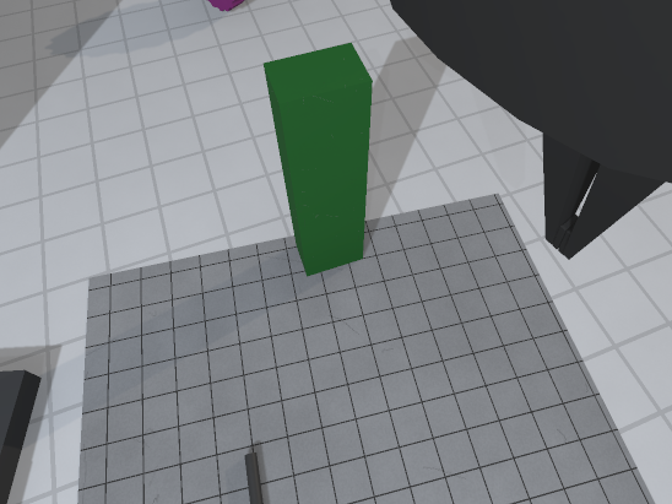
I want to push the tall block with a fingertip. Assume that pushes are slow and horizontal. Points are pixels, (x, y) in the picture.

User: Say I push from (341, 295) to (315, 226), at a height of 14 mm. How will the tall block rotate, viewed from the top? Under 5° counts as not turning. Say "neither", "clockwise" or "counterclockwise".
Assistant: clockwise
